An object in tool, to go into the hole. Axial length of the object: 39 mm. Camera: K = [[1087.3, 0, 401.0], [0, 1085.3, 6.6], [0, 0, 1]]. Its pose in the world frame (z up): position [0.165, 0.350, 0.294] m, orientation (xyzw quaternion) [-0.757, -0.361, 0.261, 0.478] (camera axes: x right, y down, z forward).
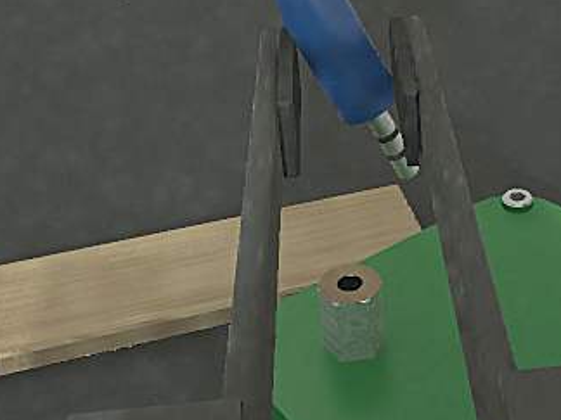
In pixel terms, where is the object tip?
(410, 173)

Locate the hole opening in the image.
(349, 283)

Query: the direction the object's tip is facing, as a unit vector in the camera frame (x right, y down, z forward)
[0.44, 0.80, 0.40]

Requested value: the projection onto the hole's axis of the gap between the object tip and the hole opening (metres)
0.0159 m

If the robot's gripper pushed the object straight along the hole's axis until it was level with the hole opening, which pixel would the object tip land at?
(415, 258)

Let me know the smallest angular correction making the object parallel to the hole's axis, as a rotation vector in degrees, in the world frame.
[-20, 12, 0]

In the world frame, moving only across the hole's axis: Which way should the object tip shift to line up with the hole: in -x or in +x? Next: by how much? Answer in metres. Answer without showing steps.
-x, 0.0017 m

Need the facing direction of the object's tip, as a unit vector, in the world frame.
[0.20, 0.33, -0.92]

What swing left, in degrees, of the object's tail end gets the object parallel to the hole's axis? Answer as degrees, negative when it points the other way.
-23

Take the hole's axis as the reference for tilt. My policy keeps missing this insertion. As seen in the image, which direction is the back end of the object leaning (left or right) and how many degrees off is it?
Left, 23 degrees

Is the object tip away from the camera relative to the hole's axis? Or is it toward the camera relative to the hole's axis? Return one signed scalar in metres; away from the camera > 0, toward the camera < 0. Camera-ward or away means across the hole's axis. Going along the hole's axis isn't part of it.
0.0050

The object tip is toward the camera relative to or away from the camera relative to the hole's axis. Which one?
Away

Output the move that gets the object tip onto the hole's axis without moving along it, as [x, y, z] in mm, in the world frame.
[-1.7, -11.5, 0.0]
